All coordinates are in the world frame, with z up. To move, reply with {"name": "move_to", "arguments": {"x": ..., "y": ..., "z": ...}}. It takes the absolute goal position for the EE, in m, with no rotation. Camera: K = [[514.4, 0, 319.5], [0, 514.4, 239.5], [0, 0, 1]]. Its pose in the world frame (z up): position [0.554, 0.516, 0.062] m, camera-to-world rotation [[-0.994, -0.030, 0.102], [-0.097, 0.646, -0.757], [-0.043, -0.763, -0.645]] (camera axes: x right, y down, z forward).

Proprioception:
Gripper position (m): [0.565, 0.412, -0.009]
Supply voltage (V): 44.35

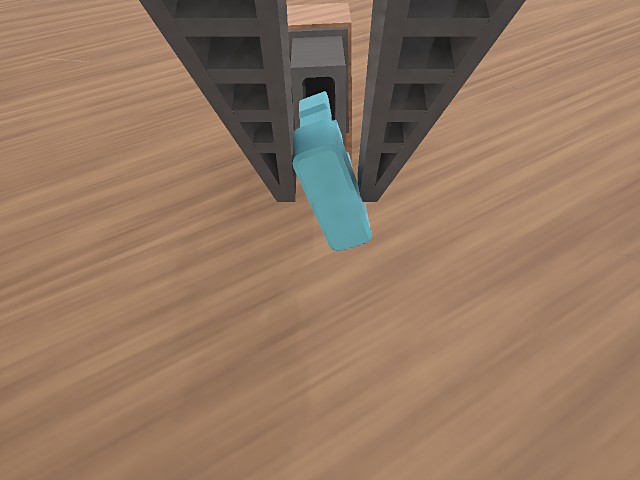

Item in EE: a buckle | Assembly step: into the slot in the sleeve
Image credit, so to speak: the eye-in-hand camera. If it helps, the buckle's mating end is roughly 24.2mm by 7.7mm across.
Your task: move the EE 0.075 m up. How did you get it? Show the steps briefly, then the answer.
Now at [0.565, 0.412, -0.009]
Move by [0.000, 0.000, 0.075]
x: 0.565 + 0.000 = 0.565
y: 0.412 + 0.000 = 0.412
z: -0.009 + 0.075 = 0.066
Answer: {"name": "move_to", "arguments": {"x": 0.565, "y": 0.412, "z": 0.066}}
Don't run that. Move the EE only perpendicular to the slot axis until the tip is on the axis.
{"name": "move_to", "arguments": {"x": 0.566, "y": 0.412, "z": -0.010}}
